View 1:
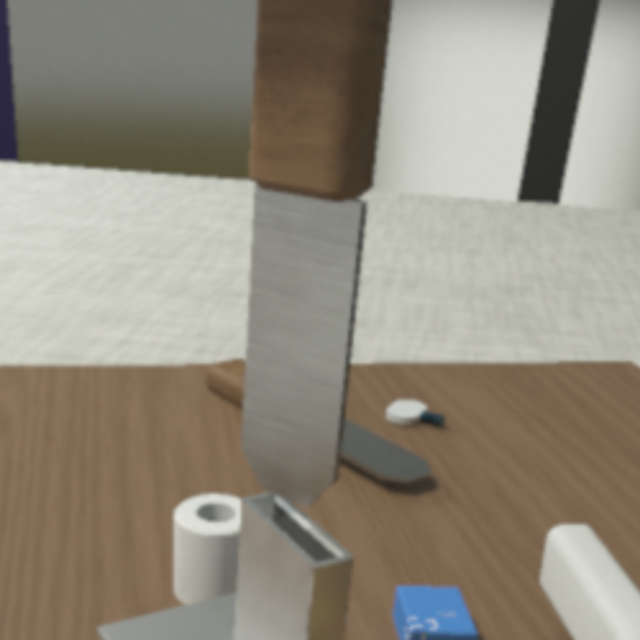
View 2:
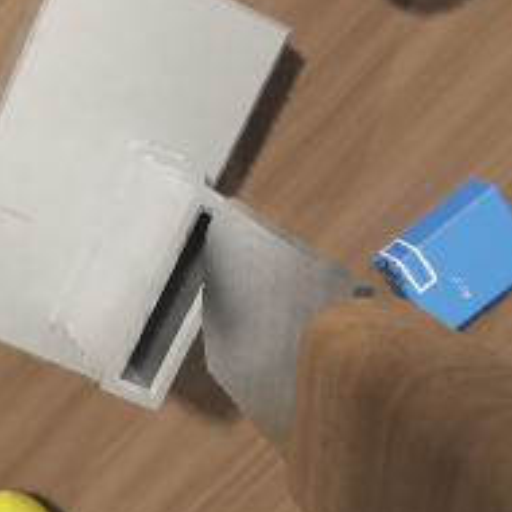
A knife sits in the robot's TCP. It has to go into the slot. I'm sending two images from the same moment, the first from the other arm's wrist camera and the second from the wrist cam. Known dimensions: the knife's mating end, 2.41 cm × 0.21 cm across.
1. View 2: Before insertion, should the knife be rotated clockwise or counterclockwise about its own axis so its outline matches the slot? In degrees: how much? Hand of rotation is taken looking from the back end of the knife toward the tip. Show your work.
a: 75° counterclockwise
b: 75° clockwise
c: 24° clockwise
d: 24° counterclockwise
Across its tip, its midline runs from (204, 315) to (210, 232)
Matched to the slot, that would run from (188, 312) to (226, 235)
So it's rolled about 24° counterclockwise
Answer: c
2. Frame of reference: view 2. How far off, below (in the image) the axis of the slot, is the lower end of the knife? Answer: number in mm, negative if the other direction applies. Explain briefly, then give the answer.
Tip at (207, 274), slot at (175, 304)
Gap along the axis ≈ 3.9 mm
Pushed straight in, it lands at (201, 269)
Its miss has a component of 35.5 px up in the image
Scale that way ≈ 6.75 px/mm
Offset = 35.5 / 6.75 = 5.3 mm
Answer: -5.3
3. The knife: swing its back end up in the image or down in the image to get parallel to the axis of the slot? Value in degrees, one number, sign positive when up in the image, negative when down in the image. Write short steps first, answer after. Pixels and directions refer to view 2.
Tip at (207, 274)
50 mm back along its center line: (310, 367)
If it were straight, that would be at (310, 366)
The difference has a component of 1.0 px down in the image
At about 8.77 px/mm, that's 1.0 / 8.77 = 0.1 mm
Its back end leans asin(0.1 / 50) = 0° that way
Answer: 0
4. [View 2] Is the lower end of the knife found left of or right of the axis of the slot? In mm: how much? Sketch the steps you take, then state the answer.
Tip at (207, 274), slot at (175, 304)
Gap along the axis ≈ 3.9 mm
Pushed straight in, it lands at (201, 269)
Its miss has a component of 22.4 px right
Scale that way ≈ 6.65 px/mm
Offset = 22.4 / 6.65 = 3.4 mm
Answer: 3.4 mm right
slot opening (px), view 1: (294, 526)
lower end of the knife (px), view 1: (285, 497)
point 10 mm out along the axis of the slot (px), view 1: (298, 484)
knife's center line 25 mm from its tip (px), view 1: (294, 389)
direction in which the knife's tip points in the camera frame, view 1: [-0.04, 0.87, 0.48]
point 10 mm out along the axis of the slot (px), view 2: (190, 320)
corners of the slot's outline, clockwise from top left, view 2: (203, 212), (233, 225), (150, 392), (120, 379)
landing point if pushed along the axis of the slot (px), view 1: (284, 512)
